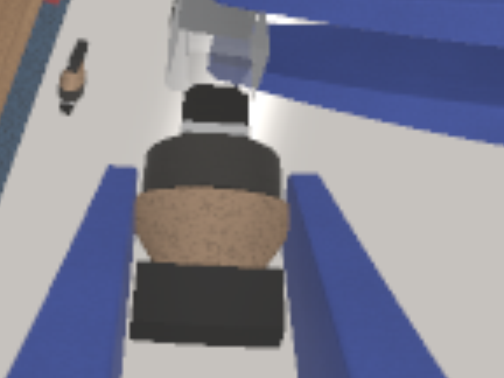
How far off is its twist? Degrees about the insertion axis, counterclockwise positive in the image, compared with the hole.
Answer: +7.3
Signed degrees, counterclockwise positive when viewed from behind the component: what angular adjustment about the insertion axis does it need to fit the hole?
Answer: -7.3
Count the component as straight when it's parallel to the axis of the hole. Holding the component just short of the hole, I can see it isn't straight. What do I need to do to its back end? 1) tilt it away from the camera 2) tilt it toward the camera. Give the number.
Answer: 2
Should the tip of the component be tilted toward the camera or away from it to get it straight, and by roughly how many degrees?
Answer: Away from the camera, 2.3°
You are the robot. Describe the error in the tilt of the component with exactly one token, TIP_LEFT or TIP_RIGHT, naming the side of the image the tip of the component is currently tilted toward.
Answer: TIP_RIGHT
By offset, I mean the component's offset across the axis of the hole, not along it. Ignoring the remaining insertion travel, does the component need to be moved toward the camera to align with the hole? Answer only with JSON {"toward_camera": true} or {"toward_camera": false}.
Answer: {"toward_camera": true}
